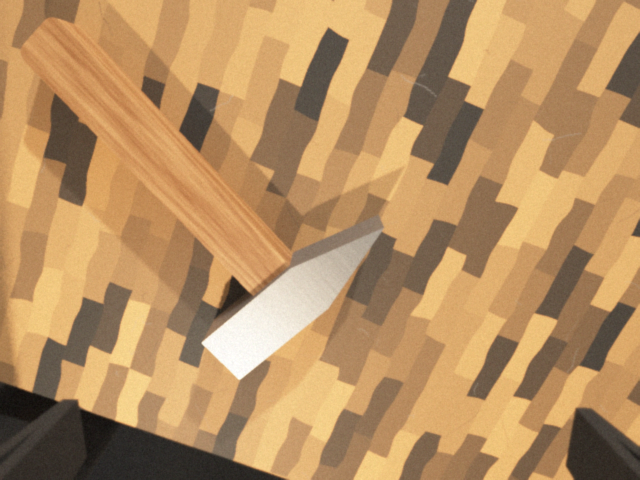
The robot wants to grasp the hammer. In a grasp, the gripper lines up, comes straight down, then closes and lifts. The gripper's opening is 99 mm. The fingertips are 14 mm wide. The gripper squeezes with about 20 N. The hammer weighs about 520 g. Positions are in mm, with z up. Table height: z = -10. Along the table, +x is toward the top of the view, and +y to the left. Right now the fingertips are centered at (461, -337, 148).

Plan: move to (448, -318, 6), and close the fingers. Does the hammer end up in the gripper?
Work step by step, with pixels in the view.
Open fingertips: (188, 265) and (387, 268)
Their height above the table: 16 mm
Way in: clear.
The fingers overlap it by 11 mm from their tips.
They meet a corner or a slope.
That's too steep for friction to hold.
Answer: No.
